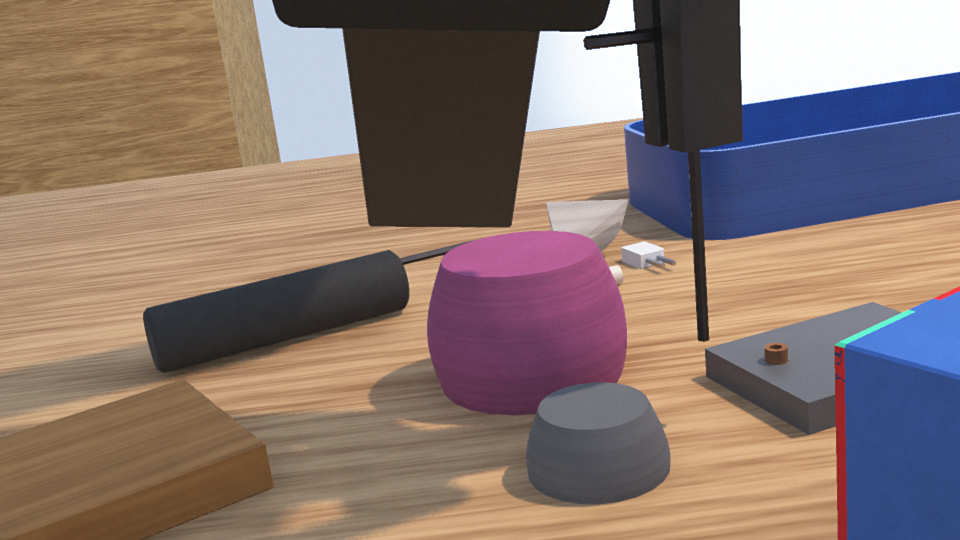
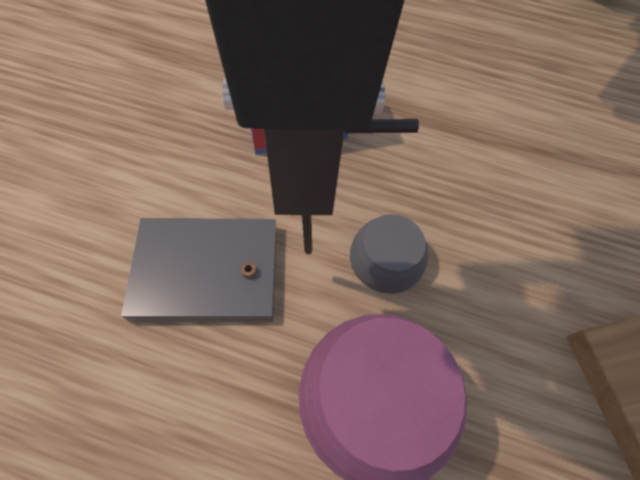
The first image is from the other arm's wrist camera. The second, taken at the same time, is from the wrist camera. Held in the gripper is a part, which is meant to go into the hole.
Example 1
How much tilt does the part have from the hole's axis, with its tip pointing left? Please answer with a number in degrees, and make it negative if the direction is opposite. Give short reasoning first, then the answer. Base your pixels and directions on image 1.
Tip at (703, 340)
30 mm back along its center line: (697, 229)
If it were straight, that would be at (697, 230)
The difference has a component of 0.4 px right
At about 3.99 px/mm, that's 0.4 / 3.99 = 0.1 mm
Its top leans asin(0.1 / 30) = 0° that way
Final answer: 0
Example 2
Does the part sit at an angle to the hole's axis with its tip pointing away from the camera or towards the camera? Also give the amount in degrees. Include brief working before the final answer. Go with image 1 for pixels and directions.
Tip at (703, 340)
30 mm back along its center line: (697, 229)
If it were straight, that would be at (697, 230)
The difference has a component of 1.7 px away from the camera
At about 1.07 px/mm, that's 1.7 / 1.07 = 1.6 mm
Its top leans asin(1.6 / 30) = 3° that way, so its tip points towards the camera
Final answer: towards, 3°
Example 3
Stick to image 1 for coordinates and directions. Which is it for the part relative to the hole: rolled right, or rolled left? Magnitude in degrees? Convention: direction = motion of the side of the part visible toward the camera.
Hard to tell from this view: somewhere between 27° left and 4° right. A closer look or another angle would help.
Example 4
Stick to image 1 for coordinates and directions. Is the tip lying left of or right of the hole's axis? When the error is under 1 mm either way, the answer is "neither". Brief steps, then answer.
Tip at (703, 340), hole at (775, 346)
Gap along the axis ≈ 9.6 mm
Pushed straight in, it lands at (705, 373)
Its miss has a component of 71.6 px left
Scale that way ≈ 3.79 px/mm
Offset = 71.6 / 3.79 = 18.9 mm
Final answer: left
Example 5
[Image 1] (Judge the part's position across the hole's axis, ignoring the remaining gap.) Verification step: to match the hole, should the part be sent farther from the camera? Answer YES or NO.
YES
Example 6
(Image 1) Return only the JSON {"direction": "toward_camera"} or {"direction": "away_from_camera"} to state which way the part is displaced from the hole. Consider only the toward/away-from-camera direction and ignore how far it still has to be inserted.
{"direction": "toward_camera"}
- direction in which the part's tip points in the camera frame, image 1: [0.10, 0.97, 0.24]
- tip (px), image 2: (308, 251)
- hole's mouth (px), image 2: (248, 268)
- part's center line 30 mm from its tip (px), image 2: (306, 218)
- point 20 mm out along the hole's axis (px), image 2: (242, 248)
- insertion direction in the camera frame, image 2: [-0.04, 0.44, 0.90]
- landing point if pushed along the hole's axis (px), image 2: (308, 260)
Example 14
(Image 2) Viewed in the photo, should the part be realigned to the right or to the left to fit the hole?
Left
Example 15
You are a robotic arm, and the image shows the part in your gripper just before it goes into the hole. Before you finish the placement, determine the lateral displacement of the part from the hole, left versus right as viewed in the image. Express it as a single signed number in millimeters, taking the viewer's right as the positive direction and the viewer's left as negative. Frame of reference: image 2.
+25.8 mm
